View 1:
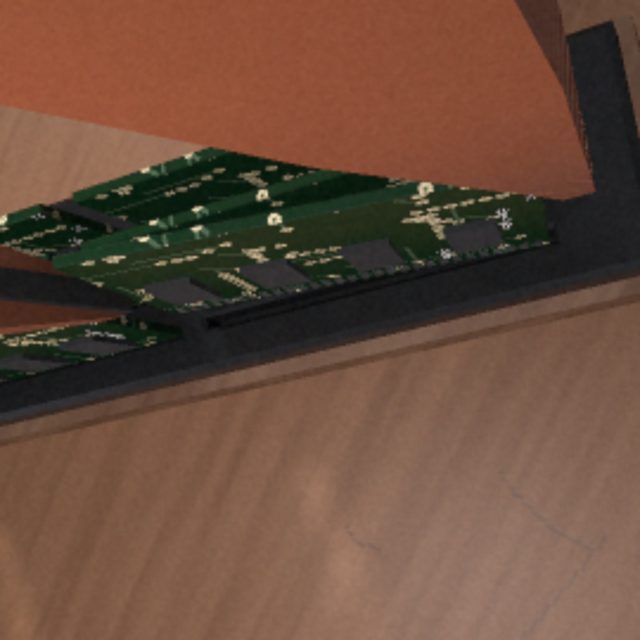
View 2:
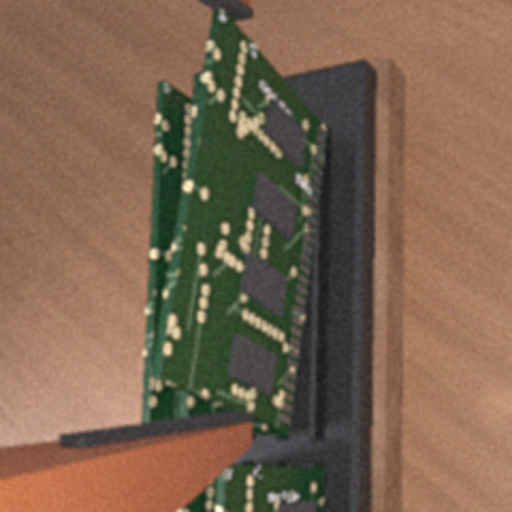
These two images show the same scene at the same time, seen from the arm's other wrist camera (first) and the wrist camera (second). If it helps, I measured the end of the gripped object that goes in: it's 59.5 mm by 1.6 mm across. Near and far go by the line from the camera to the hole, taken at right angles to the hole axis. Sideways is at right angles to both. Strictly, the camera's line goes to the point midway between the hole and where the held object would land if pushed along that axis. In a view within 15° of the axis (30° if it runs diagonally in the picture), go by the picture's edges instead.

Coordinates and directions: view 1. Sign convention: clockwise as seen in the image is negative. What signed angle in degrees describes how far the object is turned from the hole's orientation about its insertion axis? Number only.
-2

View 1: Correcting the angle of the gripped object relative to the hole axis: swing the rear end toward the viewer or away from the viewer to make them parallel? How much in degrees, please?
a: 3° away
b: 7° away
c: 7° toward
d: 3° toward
b

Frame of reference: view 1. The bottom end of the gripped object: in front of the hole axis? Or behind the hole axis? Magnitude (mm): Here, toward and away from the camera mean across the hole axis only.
0 mm

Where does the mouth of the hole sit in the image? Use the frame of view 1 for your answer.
(367, 281)

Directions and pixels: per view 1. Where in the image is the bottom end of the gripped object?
(353, 275)

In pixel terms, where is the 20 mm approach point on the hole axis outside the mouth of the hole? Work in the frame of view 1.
(319, 263)

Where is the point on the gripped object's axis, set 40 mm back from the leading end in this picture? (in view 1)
(281, 216)

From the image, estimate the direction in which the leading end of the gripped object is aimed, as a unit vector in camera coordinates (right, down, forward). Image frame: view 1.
[0.25, 0.06, 0.97]

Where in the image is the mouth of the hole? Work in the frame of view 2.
(320, 281)

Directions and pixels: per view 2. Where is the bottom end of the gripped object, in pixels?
(305, 274)

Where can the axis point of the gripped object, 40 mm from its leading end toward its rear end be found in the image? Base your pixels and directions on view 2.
(189, 183)

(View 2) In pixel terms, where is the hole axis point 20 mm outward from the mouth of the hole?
(271, 260)

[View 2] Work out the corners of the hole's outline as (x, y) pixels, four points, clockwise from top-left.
(319, 135), (328, 134), (322, 434), (312, 434)

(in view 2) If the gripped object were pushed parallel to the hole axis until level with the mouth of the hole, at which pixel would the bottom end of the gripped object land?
(320, 281)

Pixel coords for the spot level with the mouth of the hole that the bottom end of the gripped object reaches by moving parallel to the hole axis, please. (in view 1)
(368, 281)
